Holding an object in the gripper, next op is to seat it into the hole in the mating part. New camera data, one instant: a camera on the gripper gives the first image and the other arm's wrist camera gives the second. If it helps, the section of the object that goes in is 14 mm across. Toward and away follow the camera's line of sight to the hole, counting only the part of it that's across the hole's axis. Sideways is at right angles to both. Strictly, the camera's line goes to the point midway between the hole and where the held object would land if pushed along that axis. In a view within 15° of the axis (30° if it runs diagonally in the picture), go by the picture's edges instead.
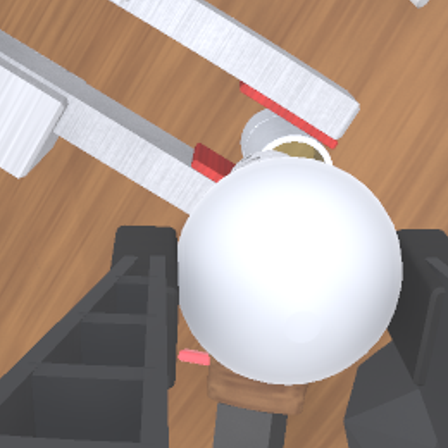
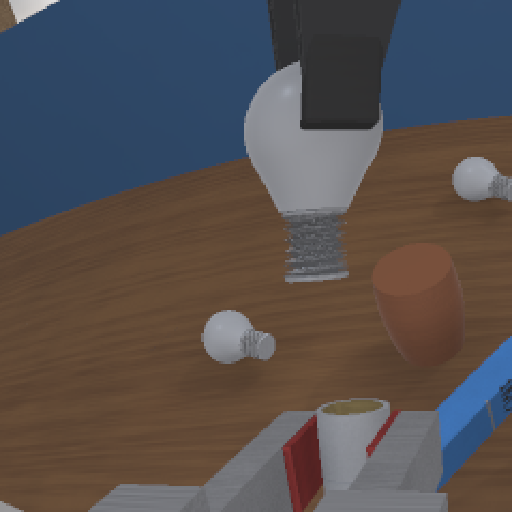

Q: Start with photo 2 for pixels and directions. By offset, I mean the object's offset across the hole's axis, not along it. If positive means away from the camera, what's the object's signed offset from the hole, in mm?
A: -11.0 mm

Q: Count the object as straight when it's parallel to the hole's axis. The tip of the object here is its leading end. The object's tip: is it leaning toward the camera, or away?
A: away

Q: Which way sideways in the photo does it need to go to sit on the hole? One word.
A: right
